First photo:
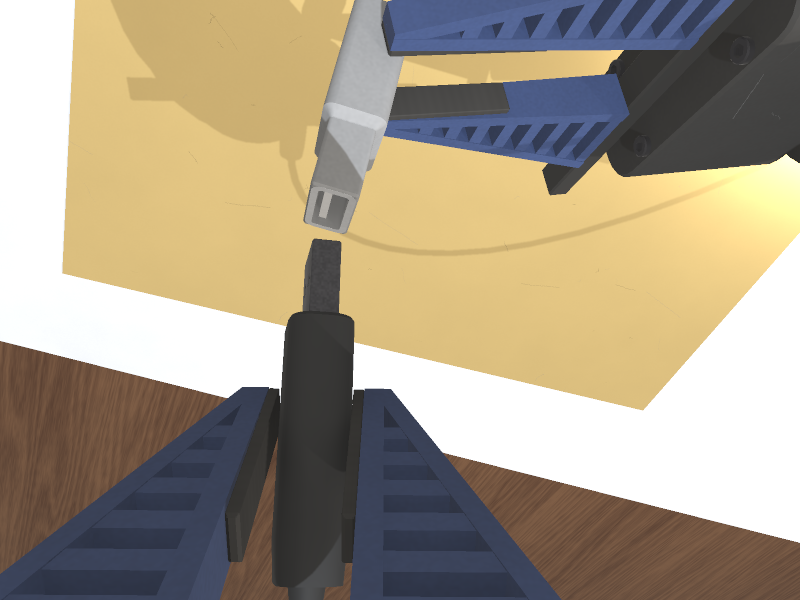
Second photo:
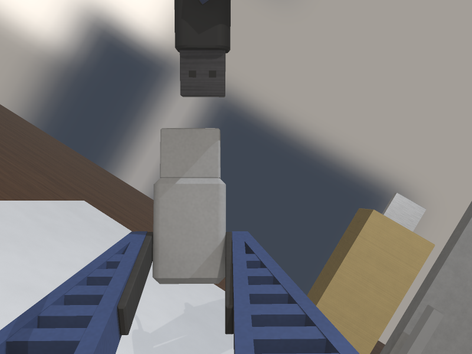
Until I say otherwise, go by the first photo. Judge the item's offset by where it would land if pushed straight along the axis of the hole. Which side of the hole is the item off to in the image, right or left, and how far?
Right, 0.8 mm

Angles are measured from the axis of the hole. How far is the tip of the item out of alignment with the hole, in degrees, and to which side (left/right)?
11.3 degrees, left

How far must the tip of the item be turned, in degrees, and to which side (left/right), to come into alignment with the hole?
11.3 degrees, right

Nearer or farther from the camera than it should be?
nearer

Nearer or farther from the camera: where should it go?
farther

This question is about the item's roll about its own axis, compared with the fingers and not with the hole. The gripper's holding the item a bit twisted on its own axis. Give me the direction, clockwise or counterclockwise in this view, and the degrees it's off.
Clockwise, 11.7°

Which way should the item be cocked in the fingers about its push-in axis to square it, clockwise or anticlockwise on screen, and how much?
anticlockwise, 11.7°

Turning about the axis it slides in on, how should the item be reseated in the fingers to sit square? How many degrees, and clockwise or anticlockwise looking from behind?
11.7 degrees anticlockwise
